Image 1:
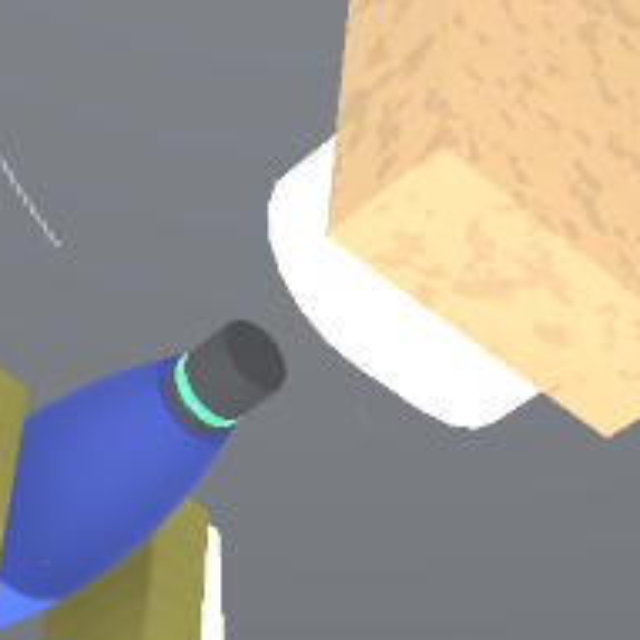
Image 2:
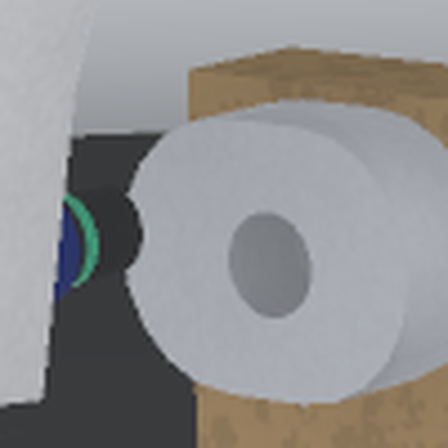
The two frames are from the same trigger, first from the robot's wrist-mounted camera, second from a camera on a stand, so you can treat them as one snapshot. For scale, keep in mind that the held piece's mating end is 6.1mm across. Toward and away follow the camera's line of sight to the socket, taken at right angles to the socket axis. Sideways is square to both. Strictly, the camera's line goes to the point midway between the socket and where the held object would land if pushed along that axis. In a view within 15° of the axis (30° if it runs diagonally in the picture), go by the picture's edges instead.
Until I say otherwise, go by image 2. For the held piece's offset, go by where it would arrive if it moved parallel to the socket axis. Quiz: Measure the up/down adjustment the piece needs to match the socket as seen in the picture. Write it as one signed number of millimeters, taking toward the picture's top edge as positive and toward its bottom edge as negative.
-5 mm
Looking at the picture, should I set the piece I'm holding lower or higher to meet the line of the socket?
lower
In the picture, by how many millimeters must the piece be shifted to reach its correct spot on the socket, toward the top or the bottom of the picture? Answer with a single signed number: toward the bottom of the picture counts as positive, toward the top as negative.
+5 mm
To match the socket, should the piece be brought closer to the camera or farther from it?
Closer
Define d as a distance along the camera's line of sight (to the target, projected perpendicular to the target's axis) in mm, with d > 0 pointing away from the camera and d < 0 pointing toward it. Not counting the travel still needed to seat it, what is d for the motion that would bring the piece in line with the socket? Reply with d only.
-4
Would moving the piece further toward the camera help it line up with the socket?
Yes
